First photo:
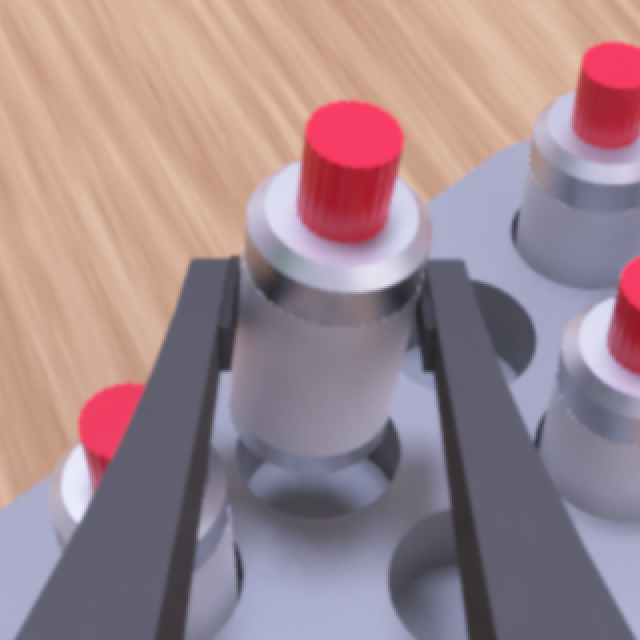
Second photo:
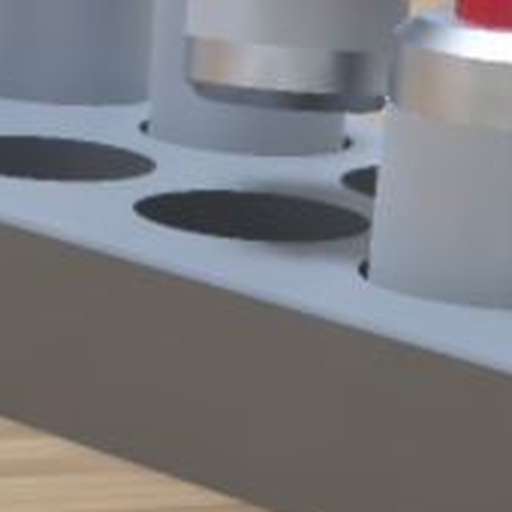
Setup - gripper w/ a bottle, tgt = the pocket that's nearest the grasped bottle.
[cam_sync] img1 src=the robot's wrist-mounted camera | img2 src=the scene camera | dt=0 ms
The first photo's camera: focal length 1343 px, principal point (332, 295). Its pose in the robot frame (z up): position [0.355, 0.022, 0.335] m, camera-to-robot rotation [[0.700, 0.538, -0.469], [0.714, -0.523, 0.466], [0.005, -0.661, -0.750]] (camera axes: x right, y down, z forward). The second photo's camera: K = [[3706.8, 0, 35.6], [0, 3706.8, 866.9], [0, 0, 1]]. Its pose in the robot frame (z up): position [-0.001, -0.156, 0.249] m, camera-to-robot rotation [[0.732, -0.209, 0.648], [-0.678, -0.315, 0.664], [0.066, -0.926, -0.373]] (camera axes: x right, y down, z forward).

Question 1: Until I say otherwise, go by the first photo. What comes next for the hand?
Tilt the bottle's upper end 6.1° left, pivoting on its lower end. Move the bottle 1.5 mm right and 2.7 mm away from the camera. Then slide it straight in.
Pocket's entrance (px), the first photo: (318, 447)
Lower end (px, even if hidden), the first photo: (307, 415)
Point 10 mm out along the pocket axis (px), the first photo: (318, 407)
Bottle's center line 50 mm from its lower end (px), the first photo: (351, 152)
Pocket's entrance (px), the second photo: (251, 215)
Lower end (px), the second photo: (289, 104)
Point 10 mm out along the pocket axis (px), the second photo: (260, 117)
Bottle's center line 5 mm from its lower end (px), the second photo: (294, 53)
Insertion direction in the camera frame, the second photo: [-0.07, 0.93, 0.37]
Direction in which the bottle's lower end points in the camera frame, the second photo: [-0.07, 0.96, 0.27]
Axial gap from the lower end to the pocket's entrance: 11.8 mm
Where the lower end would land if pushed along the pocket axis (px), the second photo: (279, 220)
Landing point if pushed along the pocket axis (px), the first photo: (308, 463)
